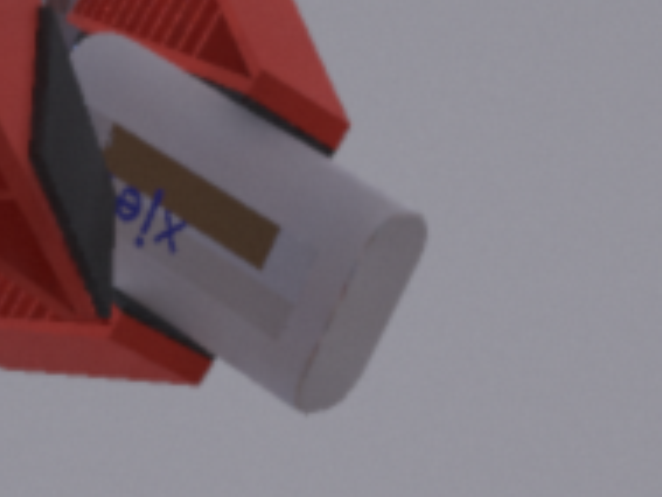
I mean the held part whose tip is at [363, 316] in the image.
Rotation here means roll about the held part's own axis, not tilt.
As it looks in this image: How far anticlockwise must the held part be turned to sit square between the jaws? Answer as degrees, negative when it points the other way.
-13
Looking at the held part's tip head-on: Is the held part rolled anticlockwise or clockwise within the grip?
anticlockwise
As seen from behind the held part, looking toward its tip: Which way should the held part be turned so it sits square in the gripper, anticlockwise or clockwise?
anticlockwise
